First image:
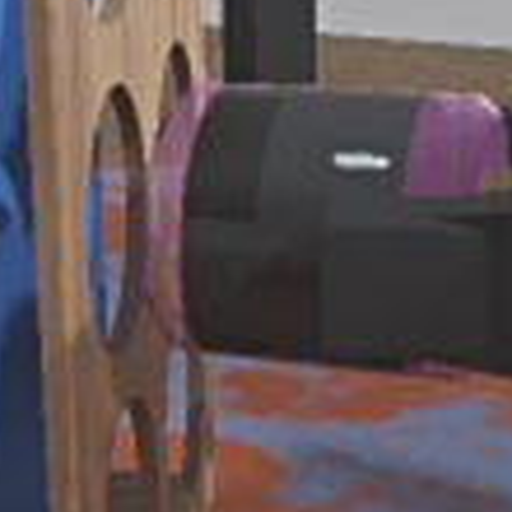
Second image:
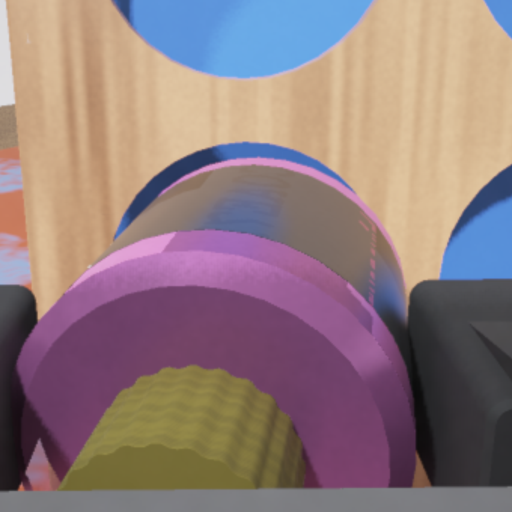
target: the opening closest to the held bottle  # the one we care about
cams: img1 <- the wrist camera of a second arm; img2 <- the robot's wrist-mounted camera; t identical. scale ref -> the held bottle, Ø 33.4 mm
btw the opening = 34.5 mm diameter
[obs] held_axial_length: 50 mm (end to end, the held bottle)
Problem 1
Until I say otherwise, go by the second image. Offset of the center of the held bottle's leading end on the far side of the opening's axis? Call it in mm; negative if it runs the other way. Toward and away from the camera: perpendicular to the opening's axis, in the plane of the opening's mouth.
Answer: 0
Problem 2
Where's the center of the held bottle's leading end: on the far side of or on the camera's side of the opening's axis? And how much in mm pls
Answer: 0 mm
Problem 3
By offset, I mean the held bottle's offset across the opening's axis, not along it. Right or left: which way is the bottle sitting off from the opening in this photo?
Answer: right
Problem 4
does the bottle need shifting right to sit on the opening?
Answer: no
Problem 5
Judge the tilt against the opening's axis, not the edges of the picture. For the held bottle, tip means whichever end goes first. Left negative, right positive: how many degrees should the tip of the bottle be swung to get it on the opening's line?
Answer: -10°
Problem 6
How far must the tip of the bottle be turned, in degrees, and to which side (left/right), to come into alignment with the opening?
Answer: 10 degrees, left
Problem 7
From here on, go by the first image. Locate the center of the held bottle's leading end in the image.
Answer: x=181, y=215
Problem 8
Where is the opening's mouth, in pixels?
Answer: x=119, y=220
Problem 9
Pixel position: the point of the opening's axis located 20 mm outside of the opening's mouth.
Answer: x=279, y=223
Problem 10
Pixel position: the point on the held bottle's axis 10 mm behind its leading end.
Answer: x=258, y=221
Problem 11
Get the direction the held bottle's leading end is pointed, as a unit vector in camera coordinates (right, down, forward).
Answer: [-0.94, -0.07, 0.33]
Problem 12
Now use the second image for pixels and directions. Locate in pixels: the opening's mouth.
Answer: x=245, y=280
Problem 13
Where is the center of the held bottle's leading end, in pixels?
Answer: x=260, y=296
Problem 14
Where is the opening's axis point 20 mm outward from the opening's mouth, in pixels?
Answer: x=251, y=338
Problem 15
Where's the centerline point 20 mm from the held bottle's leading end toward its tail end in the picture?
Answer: x=234, y=366
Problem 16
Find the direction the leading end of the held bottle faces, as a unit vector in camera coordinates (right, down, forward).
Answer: [0.18, -0.38, 0.91]
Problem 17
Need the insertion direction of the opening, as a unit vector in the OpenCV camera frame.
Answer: [0.01, -0.36, 0.93]
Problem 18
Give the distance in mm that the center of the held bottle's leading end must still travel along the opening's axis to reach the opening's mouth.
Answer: 8 mm
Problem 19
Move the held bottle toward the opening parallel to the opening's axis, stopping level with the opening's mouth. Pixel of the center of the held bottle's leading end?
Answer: x=257, y=276
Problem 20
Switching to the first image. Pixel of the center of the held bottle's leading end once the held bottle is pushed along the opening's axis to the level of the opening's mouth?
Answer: x=122, y=214
